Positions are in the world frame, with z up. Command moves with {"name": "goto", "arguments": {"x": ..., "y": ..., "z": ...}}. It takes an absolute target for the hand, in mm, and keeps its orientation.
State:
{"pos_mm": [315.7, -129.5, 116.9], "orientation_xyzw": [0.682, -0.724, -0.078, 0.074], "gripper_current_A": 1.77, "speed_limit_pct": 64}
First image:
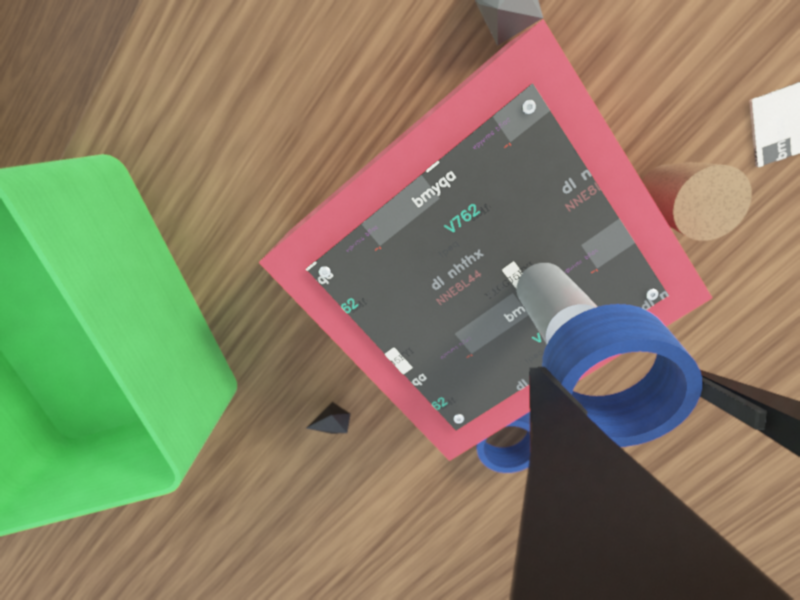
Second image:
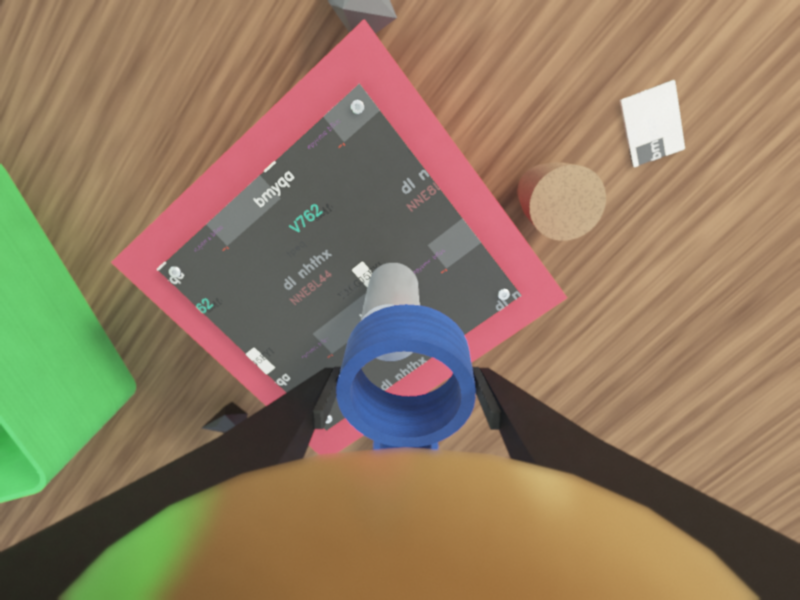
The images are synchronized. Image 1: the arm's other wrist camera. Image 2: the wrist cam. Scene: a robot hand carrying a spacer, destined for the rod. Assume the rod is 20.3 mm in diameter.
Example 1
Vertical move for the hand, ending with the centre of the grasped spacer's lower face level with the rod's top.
{"name": "goto", "arguments": {"x": 315.7, "y": -129.5, "z": 107.7}}
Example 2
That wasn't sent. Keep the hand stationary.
{"name": "goto", "arguments": {"x": 315.7, "y": -129.5, "z": 116.9}}
